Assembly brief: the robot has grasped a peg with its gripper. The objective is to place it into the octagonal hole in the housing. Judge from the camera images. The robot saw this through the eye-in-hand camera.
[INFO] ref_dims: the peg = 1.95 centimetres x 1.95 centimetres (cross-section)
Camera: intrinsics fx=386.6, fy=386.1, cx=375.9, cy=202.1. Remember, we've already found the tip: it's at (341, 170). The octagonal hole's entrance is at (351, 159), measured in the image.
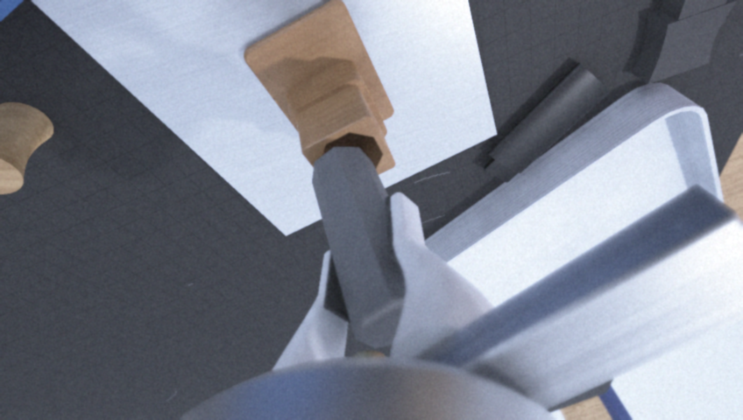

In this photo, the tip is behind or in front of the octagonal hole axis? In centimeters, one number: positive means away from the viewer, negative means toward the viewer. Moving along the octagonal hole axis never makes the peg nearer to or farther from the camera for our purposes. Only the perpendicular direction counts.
0.11

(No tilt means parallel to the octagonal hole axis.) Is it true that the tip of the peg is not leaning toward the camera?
Yes

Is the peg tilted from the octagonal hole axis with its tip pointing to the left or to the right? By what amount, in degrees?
3 deg left

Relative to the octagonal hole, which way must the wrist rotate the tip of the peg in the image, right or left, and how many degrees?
Right, 3 degrees

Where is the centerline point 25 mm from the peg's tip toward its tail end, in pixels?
(361, 223)

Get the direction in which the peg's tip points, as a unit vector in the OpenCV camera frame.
[-0.29, -0.66, 0.69]

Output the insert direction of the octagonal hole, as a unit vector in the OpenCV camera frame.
[-0.24, -0.70, 0.67]

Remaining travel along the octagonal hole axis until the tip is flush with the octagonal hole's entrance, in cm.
0.31 cm

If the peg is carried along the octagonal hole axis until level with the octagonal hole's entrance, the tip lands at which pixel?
(340, 165)

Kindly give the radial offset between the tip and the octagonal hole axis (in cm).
0.43

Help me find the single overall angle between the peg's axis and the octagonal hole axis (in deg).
4
